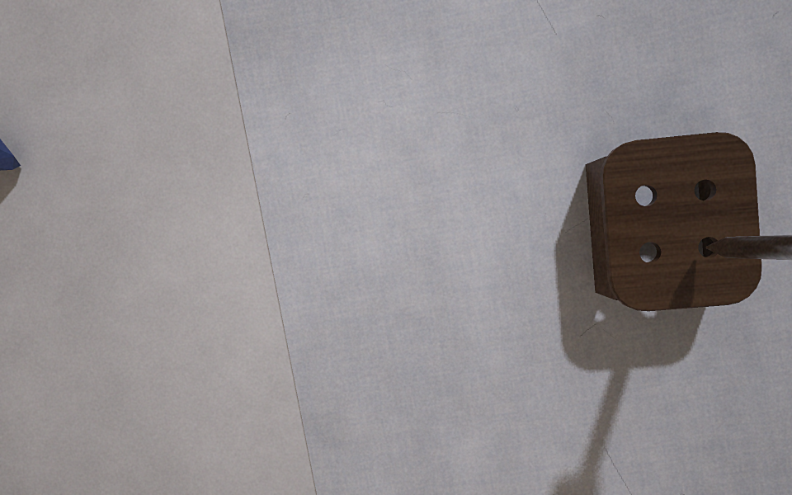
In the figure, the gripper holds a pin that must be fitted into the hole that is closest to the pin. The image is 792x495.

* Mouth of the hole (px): (709, 247)
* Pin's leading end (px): (707, 247)
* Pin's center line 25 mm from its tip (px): (781, 247)
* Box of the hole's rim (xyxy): [698, 236, 720, 257]
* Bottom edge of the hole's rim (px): (708, 257)
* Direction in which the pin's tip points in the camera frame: [0.00, 0.00, 1.00]
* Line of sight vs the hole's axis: 30°
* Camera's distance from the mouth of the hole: 16.0 cm
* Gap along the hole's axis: 3.4 mm
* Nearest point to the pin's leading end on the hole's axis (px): (716, 247)
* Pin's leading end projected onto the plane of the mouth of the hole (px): (700, 247)
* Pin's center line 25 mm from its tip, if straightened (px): (774, 251)
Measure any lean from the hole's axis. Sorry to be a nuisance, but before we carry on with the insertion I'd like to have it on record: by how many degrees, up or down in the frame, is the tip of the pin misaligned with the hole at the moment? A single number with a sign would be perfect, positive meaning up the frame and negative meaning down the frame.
-2°
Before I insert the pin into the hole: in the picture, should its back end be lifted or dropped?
Dropped
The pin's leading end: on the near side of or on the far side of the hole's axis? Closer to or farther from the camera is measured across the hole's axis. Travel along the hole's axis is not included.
Near side
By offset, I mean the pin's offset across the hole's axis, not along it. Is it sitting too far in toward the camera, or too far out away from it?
Too far in toward the camera
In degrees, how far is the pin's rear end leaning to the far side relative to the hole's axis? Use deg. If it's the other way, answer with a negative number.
3
